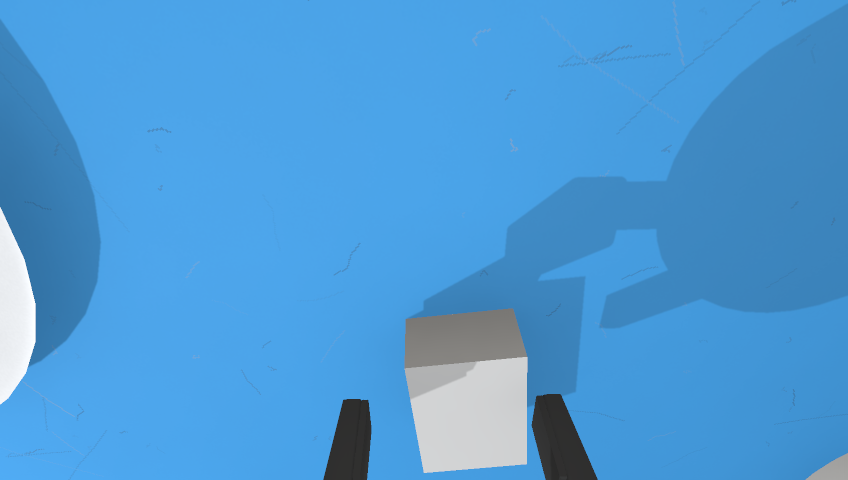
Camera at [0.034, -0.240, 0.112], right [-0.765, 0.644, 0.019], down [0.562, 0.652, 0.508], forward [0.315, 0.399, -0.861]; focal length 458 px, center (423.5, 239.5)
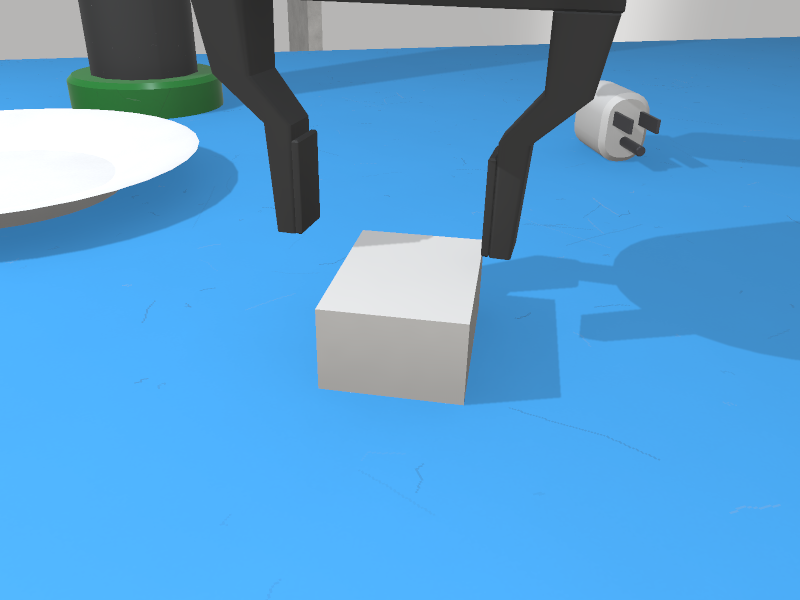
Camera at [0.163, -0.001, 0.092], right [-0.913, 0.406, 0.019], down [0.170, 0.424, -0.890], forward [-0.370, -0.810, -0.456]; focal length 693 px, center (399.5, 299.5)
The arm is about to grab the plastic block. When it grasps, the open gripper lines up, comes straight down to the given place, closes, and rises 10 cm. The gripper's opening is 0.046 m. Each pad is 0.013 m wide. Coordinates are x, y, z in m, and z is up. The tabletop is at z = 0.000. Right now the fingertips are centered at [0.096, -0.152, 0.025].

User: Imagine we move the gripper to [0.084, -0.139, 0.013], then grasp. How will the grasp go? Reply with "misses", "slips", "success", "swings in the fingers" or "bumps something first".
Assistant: bumps something first

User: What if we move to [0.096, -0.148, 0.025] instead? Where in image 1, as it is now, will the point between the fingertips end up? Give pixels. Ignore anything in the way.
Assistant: [461, 419]
